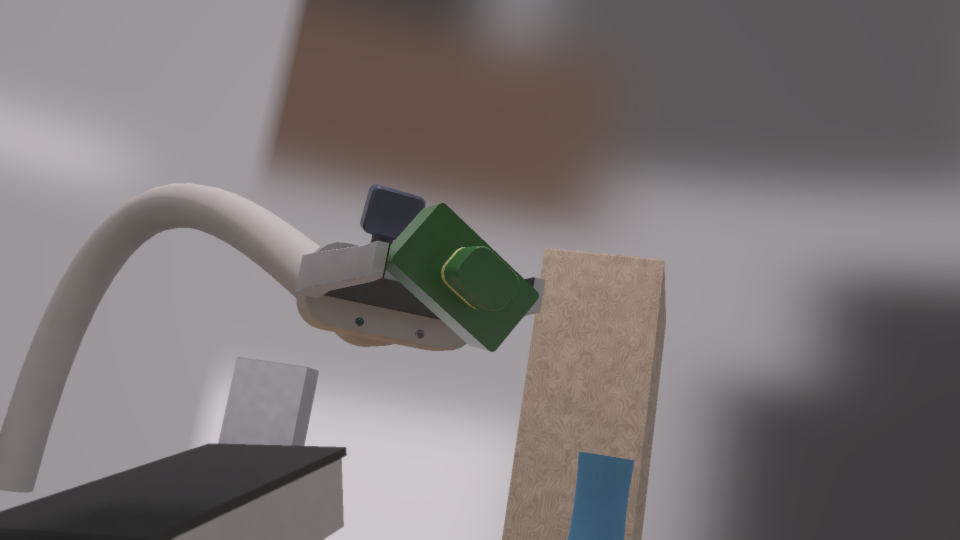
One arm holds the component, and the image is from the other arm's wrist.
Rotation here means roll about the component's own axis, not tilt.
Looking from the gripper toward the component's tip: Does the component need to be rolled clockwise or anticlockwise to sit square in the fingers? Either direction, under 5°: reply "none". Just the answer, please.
Clockwise
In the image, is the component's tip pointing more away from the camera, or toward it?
Toward
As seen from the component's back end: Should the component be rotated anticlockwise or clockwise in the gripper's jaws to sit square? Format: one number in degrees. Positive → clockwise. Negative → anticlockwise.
+29
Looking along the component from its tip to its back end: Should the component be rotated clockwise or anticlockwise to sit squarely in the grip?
Anticlockwise
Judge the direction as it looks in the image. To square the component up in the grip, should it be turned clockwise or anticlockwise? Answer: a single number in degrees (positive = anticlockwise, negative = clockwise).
+29
